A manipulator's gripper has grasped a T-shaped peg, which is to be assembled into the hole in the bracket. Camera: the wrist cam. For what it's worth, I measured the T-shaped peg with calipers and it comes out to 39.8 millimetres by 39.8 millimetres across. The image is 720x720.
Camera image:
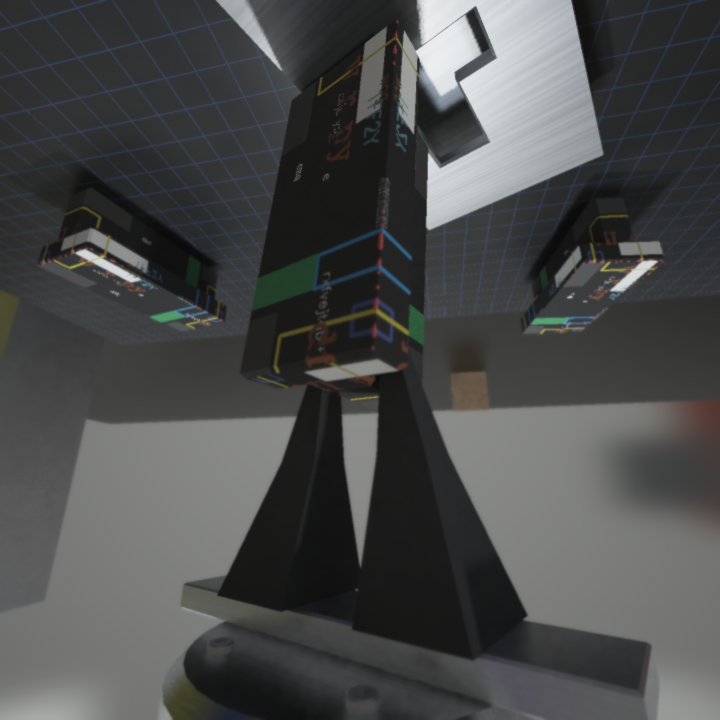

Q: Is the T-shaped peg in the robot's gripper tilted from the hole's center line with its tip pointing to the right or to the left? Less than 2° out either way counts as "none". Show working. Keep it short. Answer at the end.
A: Tip at (378, 113)
50 mm back along its center line: (367, 241)
If it were straight, that would be at (381, 242)
The difference has a component of 13.3 px to the left
At about 3.48 px/mm, that's 13.3 / 3.48 = 3.8 mm
Its back end leans asin(3.8 / 50) = 4° that way, so its tip points to the right
So: right
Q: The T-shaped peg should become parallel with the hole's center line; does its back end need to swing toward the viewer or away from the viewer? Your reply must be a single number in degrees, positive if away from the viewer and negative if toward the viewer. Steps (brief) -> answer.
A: If it were straight, the T-shaped peg would be seen about 39° from end-on
It's seen about 38° from end-on
Its back end leans 39 - 38 = 1° toward the viewer, so its tip points away from the viewer
So: 1
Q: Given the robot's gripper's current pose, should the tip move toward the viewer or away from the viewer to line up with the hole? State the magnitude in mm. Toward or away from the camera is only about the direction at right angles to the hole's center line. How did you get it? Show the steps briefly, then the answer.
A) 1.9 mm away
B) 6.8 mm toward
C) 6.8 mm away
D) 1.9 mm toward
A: Tip at (378, 113), hole at (437, 113)
Gap along the axis ≈ 4.2 mm
Pushed straight in, it lands at (378, 104)
Its miss has a component of 18.5 px toward the viewer
Scale that way ≈ 2.74 px/mm
Offset = 18.5 / 2.74 = 6.8 mm
So: C
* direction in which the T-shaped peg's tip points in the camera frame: [0.08, -0.94, 0.33]
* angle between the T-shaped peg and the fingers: 5°
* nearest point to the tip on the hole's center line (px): (438, 122)
